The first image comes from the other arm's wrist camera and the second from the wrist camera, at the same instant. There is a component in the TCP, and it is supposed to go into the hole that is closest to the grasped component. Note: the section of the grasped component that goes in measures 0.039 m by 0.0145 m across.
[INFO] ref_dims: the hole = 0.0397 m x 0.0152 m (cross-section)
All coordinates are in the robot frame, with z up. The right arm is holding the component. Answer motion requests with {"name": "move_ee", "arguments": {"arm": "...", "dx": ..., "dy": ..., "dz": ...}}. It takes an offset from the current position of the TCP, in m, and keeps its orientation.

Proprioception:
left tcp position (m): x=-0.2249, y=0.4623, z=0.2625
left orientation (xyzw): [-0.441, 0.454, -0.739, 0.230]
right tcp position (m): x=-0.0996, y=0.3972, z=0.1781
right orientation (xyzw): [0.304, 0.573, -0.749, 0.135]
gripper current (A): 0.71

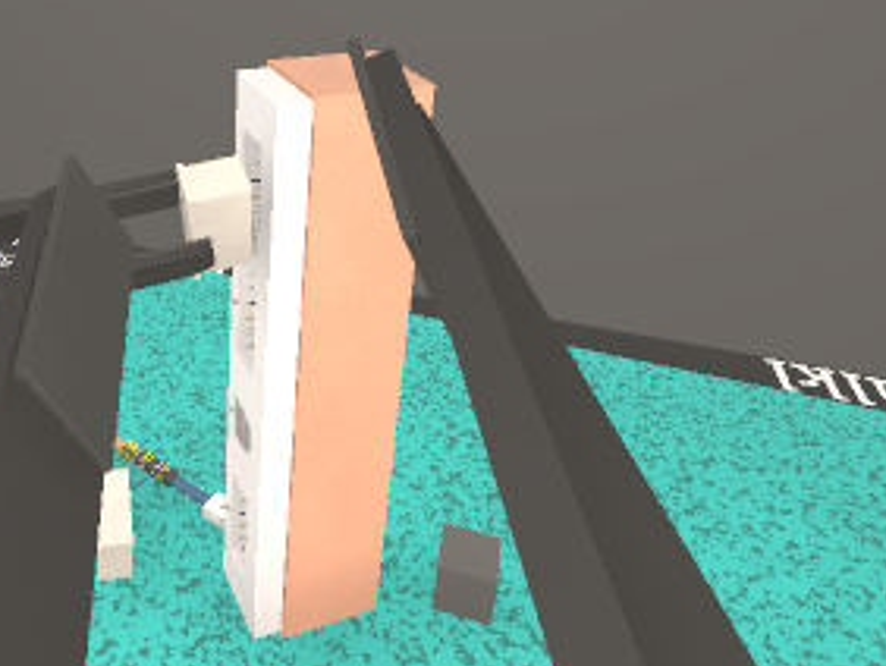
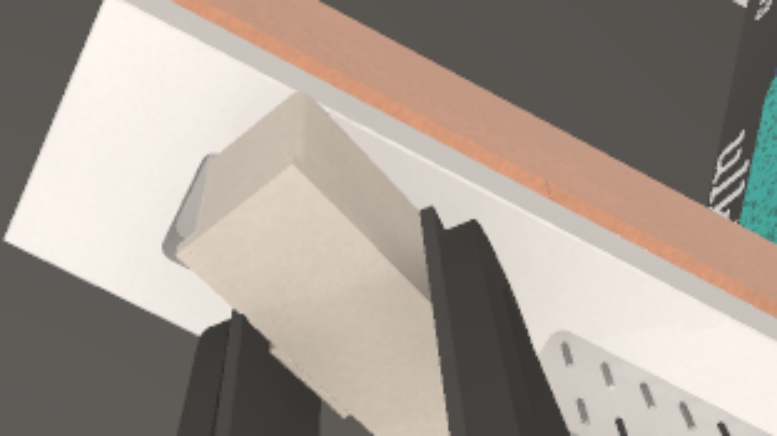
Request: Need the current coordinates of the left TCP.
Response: x=-0.2249, y=0.4623, z=0.2625
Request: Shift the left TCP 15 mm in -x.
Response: {"name": "move_ee", "arguments": {"arm": "left", "dx": -0.0150, "dy": 0.0000, "dz": 0.0000}}
